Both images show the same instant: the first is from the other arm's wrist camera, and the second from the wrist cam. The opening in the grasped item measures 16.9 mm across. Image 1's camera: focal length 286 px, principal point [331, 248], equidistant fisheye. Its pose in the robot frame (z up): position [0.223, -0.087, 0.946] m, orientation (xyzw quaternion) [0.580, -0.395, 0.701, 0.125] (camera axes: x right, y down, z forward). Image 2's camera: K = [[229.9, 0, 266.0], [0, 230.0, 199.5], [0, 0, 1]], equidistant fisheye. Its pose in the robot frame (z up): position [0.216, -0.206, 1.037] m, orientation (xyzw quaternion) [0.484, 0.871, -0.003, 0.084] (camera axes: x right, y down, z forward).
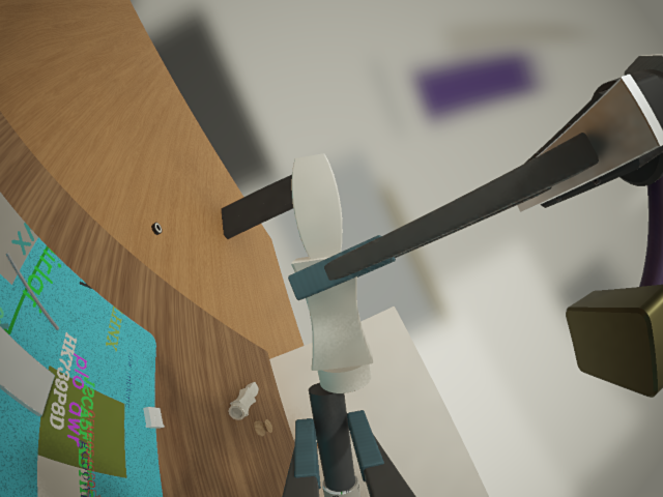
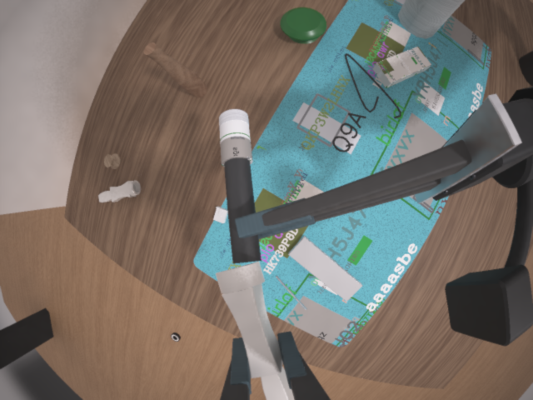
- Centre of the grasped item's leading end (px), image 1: [345, 379]
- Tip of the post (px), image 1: [325, 387]
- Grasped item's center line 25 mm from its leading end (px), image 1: [337, 329]
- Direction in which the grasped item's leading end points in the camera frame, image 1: [0.15, 0.98, 0.09]
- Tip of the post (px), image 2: [247, 262]
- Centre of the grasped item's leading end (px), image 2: [237, 267]
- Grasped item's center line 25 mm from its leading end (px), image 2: [251, 312]
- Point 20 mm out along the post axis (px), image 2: [251, 297]
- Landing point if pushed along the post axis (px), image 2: [236, 263]
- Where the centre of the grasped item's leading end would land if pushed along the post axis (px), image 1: [346, 383]
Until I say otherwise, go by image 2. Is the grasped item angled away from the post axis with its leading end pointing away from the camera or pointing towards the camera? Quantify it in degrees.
1° away
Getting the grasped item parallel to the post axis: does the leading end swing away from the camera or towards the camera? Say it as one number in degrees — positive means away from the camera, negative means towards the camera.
-1
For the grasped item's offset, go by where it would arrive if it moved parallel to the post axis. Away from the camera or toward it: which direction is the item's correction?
Away from the camera.
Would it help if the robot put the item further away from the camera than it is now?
Yes
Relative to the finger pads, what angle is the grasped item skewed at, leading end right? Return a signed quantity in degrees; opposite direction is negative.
-10
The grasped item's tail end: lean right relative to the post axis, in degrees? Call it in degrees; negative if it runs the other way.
10
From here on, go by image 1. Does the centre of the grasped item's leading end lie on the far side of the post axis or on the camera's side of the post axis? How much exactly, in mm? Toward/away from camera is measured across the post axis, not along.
2.5 mm to the far side
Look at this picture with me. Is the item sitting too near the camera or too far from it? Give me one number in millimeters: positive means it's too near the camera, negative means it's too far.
-2.5 mm
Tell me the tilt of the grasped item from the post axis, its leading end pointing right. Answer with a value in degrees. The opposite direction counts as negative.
2
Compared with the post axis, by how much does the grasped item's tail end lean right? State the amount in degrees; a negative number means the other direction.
-2
